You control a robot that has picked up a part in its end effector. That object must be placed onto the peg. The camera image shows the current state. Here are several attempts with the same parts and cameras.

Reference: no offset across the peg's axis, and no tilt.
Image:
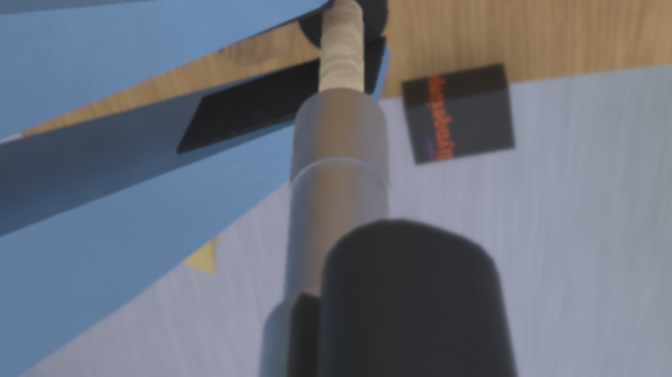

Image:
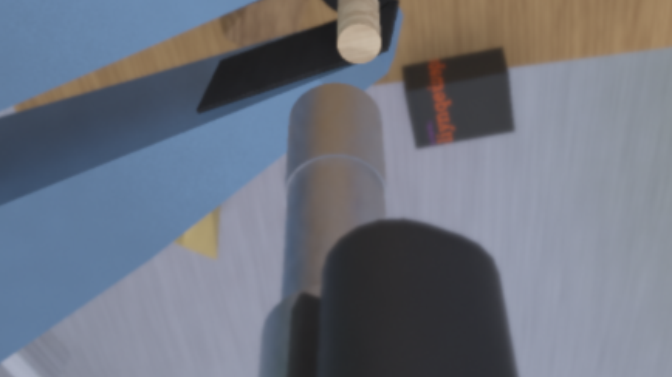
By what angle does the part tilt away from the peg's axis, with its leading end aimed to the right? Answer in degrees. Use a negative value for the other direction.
-1
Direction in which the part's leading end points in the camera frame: [0.00, -0.66, 0.75]

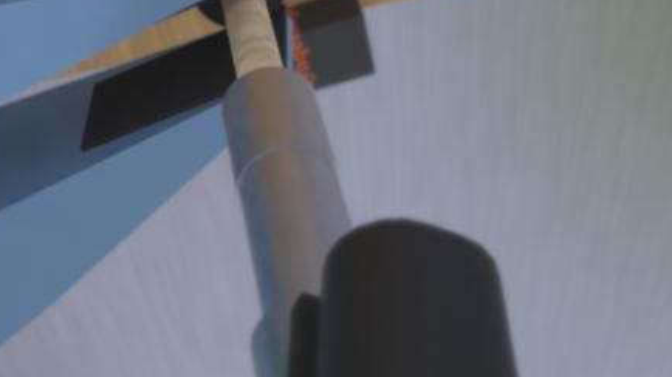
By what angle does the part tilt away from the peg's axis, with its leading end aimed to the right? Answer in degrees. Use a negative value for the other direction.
0
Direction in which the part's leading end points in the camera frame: [-0.18, -0.70, 0.69]

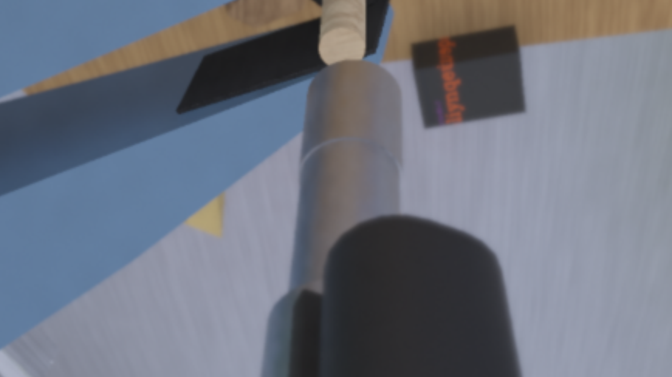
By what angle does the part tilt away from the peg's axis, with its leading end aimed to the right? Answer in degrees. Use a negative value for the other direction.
1
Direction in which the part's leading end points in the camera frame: [0.05, -0.71, 0.71]

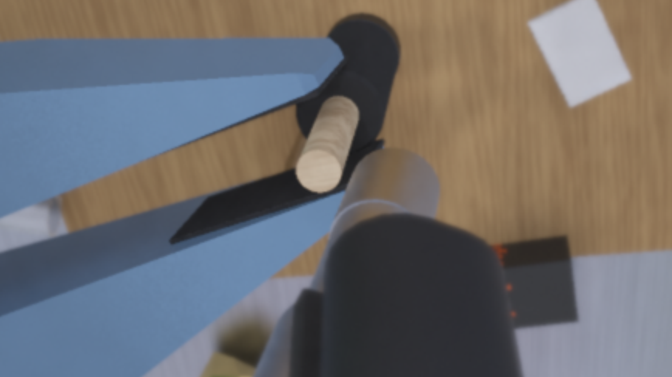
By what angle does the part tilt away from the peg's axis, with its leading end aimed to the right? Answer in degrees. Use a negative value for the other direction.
3
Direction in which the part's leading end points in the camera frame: [0.19, -0.50, 0.85]

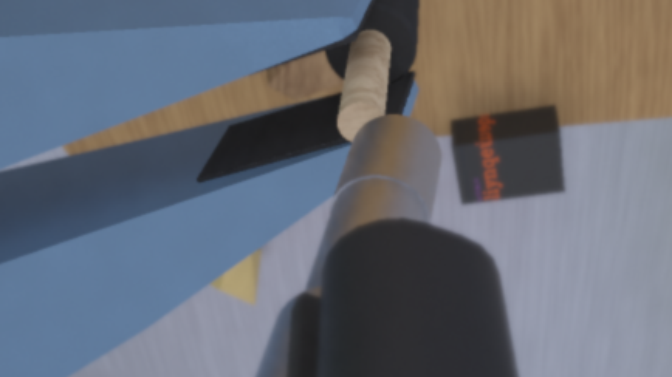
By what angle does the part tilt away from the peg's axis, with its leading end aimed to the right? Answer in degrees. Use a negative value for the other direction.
5
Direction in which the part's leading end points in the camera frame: [0.18, -0.58, 0.80]

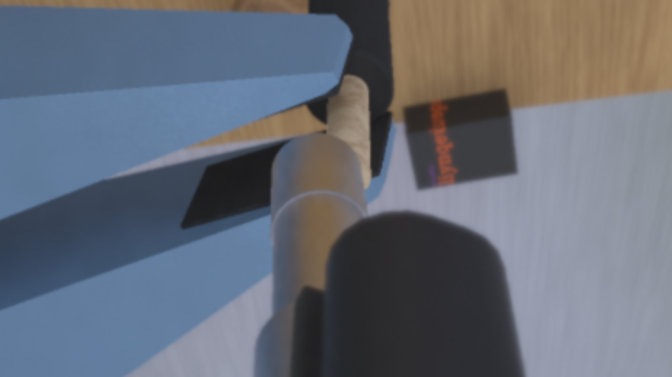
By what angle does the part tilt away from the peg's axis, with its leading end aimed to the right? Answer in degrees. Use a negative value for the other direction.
-3
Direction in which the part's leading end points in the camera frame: [-0.04, -0.55, 0.84]

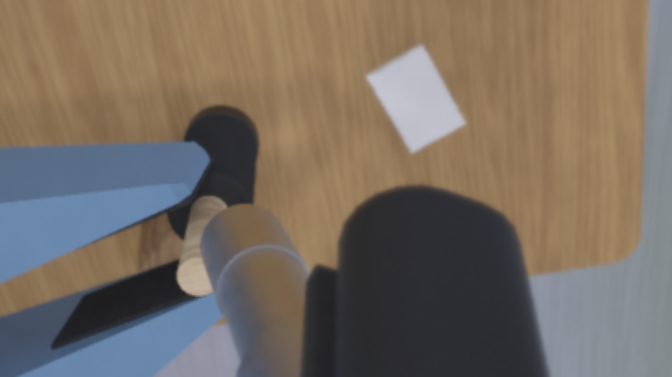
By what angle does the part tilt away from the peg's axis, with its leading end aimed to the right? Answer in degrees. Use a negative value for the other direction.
-11
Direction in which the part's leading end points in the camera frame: [-0.24, -0.38, 0.89]
